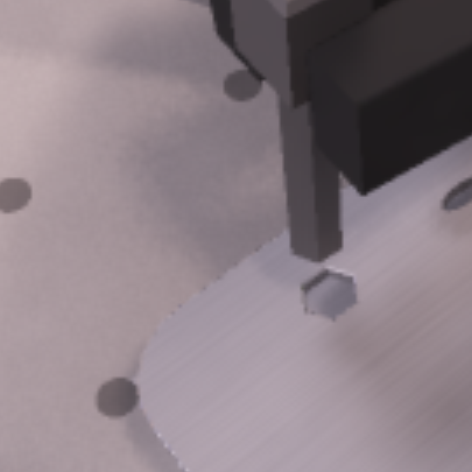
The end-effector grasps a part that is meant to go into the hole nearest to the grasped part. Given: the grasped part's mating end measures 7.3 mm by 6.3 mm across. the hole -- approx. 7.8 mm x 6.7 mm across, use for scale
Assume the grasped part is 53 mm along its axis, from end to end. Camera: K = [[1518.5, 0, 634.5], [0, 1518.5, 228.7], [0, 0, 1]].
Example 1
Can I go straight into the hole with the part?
No. Tilt the part's back end 7° to the left and 2° toward the viewer, pivoting on its lower end. Then slide it straight in.
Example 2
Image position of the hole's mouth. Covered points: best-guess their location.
(330, 292)
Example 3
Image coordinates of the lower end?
(315, 240)
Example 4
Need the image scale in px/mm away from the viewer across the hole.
6.6
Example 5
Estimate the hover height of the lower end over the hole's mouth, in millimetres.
16
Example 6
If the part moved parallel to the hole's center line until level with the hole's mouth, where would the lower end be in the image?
(331, 293)
